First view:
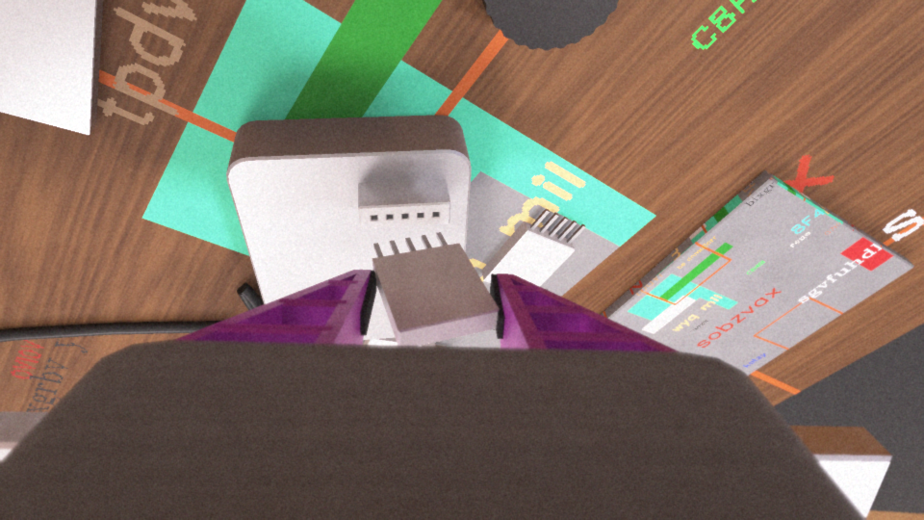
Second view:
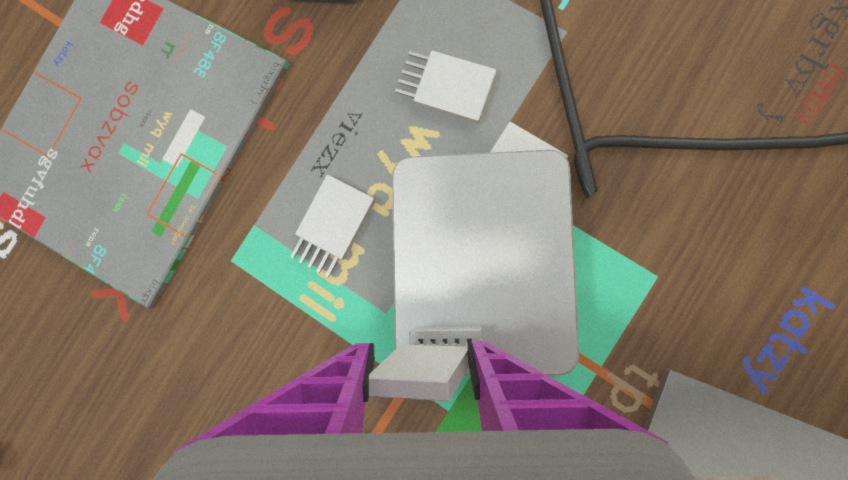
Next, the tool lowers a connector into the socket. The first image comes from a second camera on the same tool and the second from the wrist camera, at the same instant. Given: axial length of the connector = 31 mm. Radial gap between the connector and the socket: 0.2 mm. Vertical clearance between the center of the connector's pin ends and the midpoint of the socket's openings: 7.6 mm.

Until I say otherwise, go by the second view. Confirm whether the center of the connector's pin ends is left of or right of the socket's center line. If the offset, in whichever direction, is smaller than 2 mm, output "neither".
neither
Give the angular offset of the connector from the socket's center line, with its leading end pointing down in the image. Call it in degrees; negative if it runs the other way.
-11
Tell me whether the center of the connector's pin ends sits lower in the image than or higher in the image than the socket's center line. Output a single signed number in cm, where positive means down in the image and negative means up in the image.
0.00
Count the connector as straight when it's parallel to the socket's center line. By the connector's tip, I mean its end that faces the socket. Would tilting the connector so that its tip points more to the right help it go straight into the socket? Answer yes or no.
no
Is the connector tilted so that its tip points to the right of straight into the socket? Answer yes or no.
yes
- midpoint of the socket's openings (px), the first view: (405, 216)
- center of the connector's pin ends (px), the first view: (407, 239)
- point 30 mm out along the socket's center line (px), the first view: (415, 320)
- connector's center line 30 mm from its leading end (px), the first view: (448, 326)
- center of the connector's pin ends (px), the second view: (442, 344)
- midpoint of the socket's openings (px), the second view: (444, 341)
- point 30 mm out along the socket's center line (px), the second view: (435, 355)
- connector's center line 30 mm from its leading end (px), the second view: (408, 387)
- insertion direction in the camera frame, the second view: [0.11, 0.09, 0.99]
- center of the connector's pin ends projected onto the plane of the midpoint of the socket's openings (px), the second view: (444, 341)
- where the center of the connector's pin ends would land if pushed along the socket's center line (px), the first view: (405, 216)
